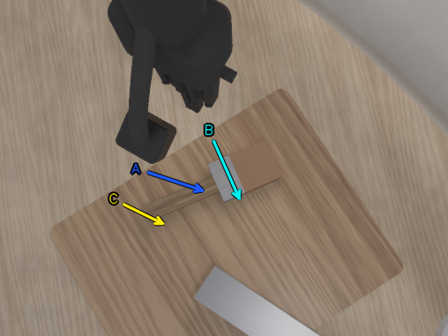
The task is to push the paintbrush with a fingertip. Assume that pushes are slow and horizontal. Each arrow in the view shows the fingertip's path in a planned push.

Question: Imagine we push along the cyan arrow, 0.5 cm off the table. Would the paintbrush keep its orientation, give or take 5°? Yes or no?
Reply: No
